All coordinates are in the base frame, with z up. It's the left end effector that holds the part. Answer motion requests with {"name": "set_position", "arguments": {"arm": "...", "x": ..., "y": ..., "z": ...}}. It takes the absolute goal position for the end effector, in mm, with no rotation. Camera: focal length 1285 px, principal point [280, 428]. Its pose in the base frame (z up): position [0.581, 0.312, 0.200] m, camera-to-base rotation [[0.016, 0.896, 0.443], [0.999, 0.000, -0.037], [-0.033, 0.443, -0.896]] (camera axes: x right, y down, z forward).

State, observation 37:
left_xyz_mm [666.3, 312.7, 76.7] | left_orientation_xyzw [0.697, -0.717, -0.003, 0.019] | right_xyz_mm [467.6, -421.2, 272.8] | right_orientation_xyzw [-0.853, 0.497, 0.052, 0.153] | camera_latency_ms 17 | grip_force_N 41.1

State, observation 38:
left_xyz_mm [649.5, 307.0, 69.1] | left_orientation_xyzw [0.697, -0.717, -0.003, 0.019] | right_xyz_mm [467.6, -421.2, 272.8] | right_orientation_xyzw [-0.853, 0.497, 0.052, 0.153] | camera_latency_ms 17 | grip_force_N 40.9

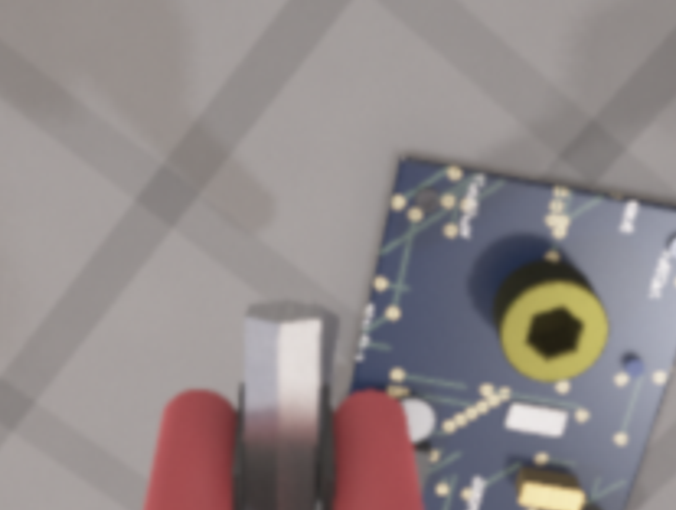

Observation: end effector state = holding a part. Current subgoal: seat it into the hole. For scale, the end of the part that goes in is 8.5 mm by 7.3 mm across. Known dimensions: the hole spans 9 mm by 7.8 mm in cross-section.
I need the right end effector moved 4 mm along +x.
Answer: {"name": "set_position", "arguments": {"arm": "right", "x": 471.6, "y": -421.2, "z": 272.8}}
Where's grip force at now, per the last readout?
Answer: 40.9 N
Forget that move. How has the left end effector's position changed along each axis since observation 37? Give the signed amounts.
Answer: [-16.8, -5.7, -7.6]
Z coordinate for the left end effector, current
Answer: 69.1
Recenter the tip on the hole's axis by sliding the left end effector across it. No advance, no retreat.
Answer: {"name": "set_position", "arguments": {"arm": "left", "x": 654.8, "y": 344.4, "z": 69.1}}
